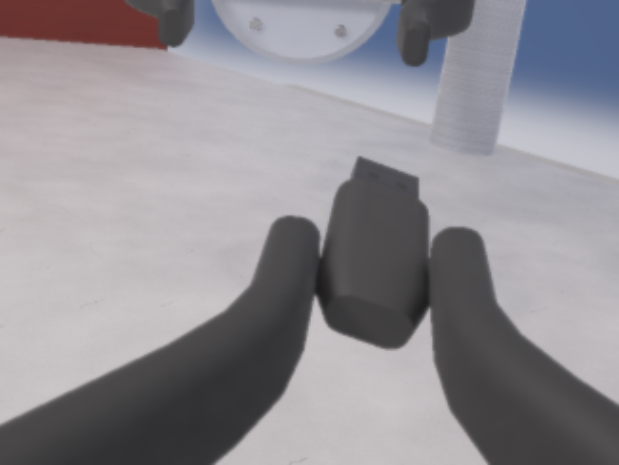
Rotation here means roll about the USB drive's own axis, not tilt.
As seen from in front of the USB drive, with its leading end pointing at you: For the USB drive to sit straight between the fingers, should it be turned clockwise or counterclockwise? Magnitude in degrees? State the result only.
17 degrees clockwise
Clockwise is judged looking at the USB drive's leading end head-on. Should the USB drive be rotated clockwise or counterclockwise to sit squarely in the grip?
Clockwise
